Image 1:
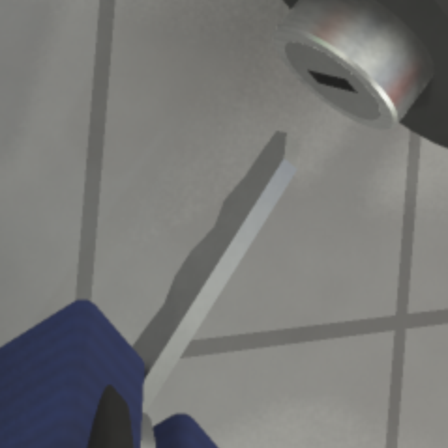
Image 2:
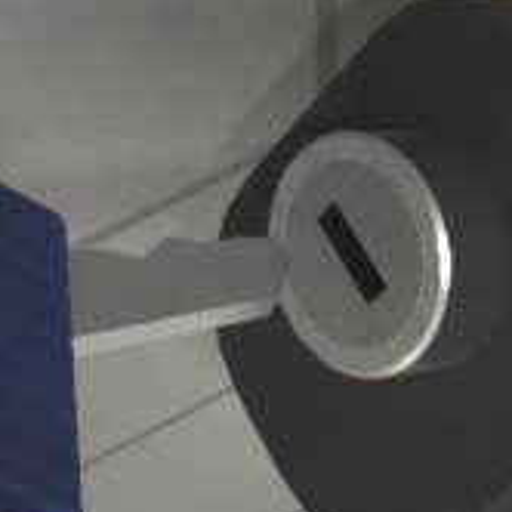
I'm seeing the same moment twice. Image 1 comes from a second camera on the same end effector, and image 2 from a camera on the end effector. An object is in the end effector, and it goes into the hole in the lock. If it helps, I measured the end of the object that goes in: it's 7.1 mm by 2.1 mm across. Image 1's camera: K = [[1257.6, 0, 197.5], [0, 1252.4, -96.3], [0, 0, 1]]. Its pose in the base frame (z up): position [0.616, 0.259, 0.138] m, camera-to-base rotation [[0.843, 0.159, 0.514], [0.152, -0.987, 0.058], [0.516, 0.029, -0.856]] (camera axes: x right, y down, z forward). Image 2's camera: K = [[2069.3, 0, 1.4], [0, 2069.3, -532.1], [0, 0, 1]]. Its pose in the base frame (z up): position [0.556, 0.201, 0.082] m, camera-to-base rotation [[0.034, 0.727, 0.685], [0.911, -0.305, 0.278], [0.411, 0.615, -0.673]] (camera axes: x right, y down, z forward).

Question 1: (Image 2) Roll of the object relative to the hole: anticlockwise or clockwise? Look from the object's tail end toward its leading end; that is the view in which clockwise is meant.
Anticlockwise

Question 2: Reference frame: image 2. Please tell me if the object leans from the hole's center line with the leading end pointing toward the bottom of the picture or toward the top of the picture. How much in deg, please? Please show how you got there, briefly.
Leading end at (276, 258)
10 mm back along its center line: (173, 278)
If it were straight, that would be at (178, 266)
The difference has a component of 11.1 px toward the bottom of the picture
At about 15.62 px/mm, that's 11.1 / 15.62 = 0.7 mm
Its tail end leans asin(0.7 / 10) = 4° that way, so its leading end points toward the top of the picture
Answer: Up, 4 degrees
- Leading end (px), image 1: (288, 137)
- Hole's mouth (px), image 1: (332, 80)
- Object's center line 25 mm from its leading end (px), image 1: (162, 336)
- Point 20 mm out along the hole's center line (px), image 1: (223, 220)
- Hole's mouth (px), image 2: (351, 252)
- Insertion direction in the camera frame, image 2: [0.75, 0.18, 0.63]
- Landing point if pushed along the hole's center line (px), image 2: (351, 252)
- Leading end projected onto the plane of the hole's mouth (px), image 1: (331, 80)

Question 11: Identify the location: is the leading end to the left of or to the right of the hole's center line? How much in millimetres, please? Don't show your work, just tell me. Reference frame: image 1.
0.0 mm

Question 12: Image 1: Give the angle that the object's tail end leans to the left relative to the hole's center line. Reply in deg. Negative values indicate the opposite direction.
-5

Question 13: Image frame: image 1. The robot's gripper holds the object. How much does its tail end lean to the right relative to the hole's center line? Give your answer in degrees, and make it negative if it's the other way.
5
